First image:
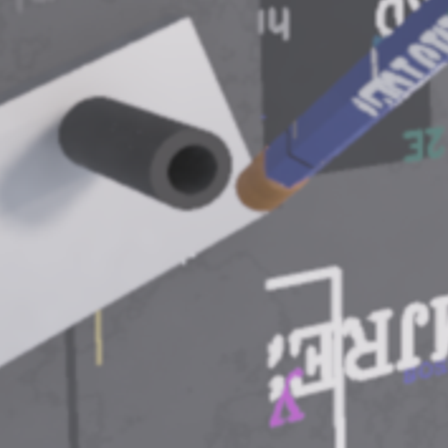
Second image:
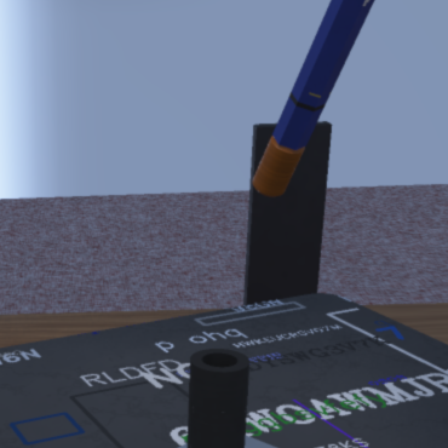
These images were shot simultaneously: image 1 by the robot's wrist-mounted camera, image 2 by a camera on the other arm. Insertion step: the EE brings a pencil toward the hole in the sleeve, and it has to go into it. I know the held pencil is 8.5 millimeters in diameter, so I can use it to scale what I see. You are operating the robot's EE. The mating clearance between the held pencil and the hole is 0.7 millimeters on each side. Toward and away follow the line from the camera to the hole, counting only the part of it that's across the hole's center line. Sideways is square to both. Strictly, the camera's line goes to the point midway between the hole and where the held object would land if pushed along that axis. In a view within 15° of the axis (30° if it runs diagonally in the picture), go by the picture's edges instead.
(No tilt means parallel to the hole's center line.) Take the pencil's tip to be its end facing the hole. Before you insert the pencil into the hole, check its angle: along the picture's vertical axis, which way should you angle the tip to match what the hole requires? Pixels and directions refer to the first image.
Up
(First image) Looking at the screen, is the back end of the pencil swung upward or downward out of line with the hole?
upward
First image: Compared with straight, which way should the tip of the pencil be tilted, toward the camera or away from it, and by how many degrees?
Toward the camera, 16°
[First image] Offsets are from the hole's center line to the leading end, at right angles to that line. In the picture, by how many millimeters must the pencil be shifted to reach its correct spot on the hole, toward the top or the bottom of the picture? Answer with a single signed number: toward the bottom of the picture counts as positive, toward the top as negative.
+1.0 mm
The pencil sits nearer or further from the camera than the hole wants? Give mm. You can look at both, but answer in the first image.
Nearer, 9.7 mm.
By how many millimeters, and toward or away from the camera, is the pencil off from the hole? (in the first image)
9.7 mm toward the camera.
